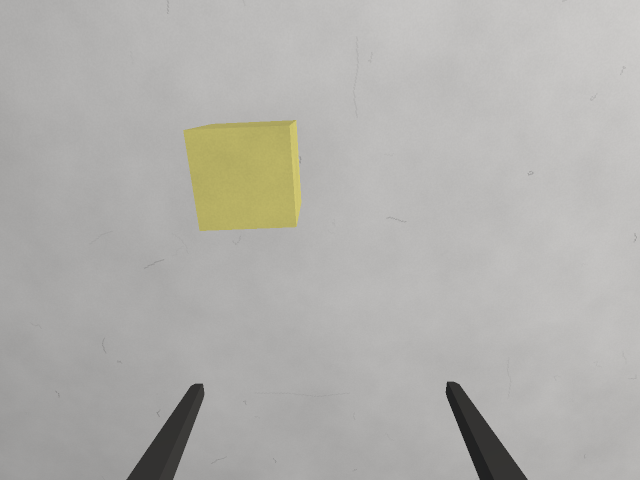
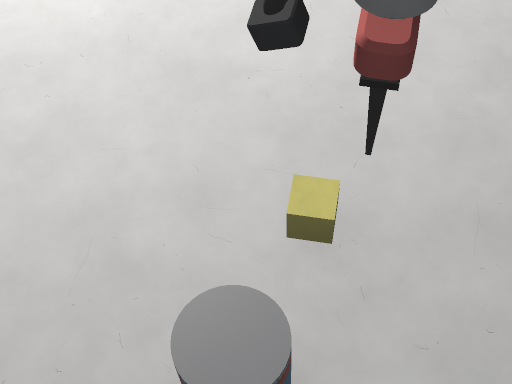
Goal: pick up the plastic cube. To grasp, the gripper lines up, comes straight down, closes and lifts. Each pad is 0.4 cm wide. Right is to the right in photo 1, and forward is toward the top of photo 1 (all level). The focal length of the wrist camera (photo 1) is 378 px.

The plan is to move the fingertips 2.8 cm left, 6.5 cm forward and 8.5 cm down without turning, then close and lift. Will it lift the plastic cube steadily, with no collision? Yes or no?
No

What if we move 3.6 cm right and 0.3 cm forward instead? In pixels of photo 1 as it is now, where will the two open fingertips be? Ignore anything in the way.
(349, 378) and (596, 377)
